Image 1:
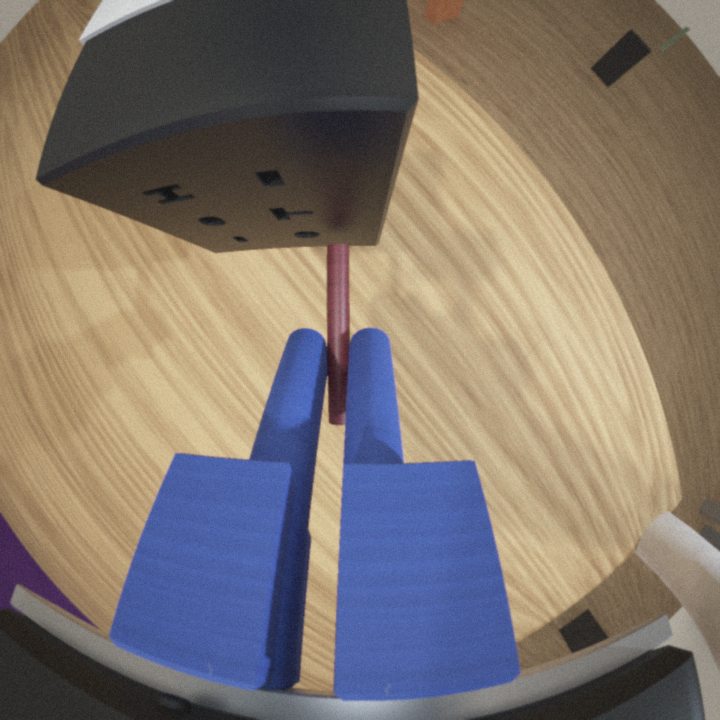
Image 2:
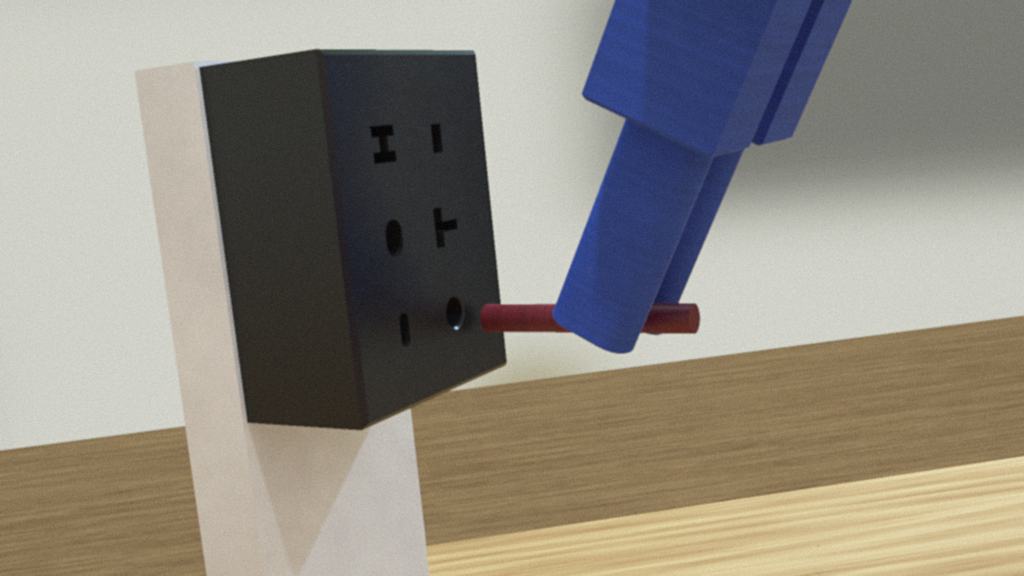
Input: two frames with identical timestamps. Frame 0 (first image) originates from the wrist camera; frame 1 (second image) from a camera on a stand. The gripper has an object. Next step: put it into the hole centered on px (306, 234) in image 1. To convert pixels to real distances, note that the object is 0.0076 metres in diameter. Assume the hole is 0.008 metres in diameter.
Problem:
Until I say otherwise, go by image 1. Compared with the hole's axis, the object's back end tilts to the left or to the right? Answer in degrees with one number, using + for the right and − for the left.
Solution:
0
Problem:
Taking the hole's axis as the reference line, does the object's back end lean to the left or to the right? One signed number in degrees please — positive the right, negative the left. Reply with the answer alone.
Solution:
0
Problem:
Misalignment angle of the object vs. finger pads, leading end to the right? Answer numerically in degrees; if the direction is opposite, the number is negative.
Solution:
0
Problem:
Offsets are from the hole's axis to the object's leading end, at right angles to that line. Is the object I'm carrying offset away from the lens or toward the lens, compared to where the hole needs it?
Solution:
It's offset away from the lens.
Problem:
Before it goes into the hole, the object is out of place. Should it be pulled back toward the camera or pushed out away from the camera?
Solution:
Pulled back
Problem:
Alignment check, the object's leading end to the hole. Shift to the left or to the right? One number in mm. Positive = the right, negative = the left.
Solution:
-10.3
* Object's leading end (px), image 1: (338, 246)
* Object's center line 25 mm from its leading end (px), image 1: (338, 321)
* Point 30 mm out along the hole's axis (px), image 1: (306, 326)
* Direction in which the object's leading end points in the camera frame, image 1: [0.00, -0.99, -0.13]
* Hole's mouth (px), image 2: (455, 312)
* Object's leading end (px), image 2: (487, 318)
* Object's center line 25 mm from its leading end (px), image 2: (569, 318)
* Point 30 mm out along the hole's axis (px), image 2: (555, 312)
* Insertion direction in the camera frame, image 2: [-0.86, 0.01, 0.51]
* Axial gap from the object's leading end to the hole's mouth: 3.4 mm
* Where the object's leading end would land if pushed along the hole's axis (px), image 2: (477, 318)
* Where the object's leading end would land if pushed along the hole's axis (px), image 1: (338, 236)
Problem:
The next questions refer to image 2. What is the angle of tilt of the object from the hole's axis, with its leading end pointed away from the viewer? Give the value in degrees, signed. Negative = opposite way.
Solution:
0
